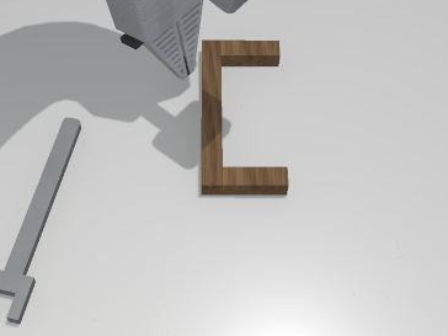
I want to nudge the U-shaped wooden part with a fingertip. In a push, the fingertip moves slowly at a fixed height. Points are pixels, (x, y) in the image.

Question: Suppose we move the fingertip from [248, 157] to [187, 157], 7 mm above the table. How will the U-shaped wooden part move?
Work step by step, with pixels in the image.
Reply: In the image, it goes mostly left.
The center of mass is at [228, 113].
The push's line passes below the center of mass.
Pushing left, below the center of mass, turns it clockwise.
Answer: It slides, and turns clockwise by about 20° (seen from above).
